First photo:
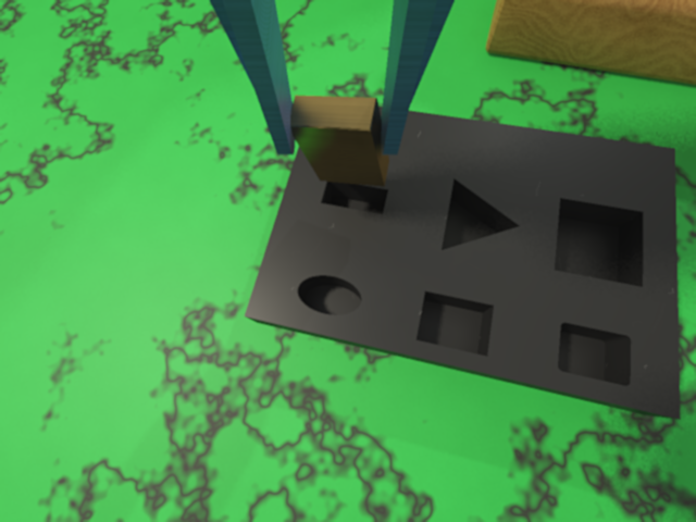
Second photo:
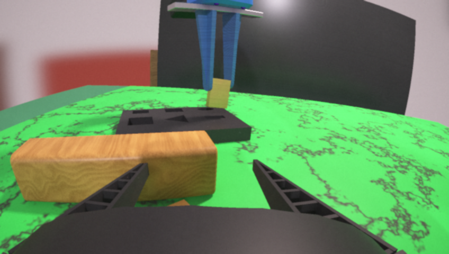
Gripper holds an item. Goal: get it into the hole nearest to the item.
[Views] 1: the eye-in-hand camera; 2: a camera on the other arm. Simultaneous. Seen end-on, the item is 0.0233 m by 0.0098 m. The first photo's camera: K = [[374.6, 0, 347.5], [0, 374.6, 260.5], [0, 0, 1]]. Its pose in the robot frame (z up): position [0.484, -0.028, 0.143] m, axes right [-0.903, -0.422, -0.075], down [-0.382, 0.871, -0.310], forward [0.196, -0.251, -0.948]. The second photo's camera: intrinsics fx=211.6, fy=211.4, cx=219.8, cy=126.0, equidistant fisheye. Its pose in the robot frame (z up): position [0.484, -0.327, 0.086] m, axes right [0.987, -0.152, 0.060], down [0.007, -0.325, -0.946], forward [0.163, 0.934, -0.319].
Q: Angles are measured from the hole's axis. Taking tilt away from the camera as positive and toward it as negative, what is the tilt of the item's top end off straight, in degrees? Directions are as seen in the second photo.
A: +7°
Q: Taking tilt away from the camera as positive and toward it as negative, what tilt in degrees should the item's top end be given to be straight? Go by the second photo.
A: -7°
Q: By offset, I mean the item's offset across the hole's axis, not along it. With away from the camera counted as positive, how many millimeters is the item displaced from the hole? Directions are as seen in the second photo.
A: -3.0 mm
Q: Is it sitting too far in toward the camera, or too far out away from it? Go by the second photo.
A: Too far in toward the camera
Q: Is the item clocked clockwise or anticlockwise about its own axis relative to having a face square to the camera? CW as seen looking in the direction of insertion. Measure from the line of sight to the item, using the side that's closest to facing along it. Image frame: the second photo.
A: anticlockwise
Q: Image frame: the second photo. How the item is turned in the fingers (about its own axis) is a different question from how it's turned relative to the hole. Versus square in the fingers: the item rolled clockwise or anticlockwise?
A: clockwise
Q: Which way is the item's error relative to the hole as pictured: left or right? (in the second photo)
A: Right
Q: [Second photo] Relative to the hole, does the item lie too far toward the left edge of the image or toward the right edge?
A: It lies too far toward the right edge.
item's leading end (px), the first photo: (354, 171)
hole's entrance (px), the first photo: (354, 196)
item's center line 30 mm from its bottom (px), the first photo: (334, 119)
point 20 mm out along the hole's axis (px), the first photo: (351, 167)
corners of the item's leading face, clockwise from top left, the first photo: (325, 156), (389, 161), (384, 187), (320, 181)
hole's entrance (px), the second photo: (214, 117)
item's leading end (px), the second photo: (216, 107)
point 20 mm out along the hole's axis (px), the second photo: (215, 100)
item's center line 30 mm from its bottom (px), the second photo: (219, 81)
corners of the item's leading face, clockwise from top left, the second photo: (205, 105), (223, 107), (227, 108), (208, 107)
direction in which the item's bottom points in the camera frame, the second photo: [-0.13, 0.97, 0.20]
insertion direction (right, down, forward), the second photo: [-0.06, 0.95, 0.32]
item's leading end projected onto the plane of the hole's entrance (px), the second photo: (215, 117)
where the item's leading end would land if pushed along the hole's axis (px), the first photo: (356, 189)
